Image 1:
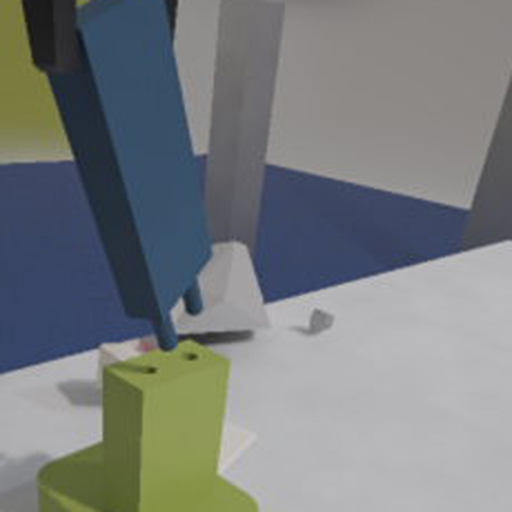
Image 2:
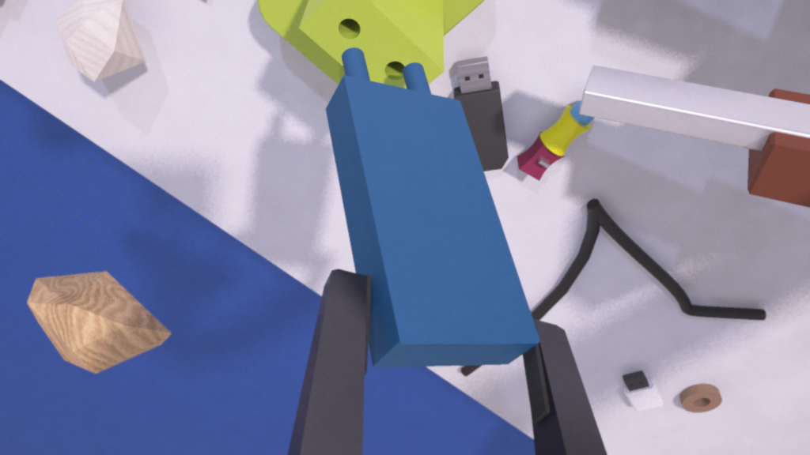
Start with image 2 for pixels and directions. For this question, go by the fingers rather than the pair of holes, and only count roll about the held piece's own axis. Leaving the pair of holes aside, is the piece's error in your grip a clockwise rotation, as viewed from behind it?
Yes
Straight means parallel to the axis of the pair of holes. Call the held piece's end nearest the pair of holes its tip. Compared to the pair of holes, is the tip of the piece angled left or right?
Left.
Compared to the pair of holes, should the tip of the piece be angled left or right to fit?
Right.
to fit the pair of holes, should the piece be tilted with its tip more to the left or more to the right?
right
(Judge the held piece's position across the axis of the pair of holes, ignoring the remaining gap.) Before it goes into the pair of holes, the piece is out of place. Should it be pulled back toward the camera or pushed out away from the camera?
Pushed out
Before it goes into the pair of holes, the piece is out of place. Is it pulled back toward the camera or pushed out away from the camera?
Pulled back
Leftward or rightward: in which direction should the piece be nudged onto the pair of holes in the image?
Leftward
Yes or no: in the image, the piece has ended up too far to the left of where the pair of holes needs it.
No
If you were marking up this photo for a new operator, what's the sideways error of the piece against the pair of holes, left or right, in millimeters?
Right, 3 mm
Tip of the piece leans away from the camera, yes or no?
No
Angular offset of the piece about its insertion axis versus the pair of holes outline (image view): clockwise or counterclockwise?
counterclockwise
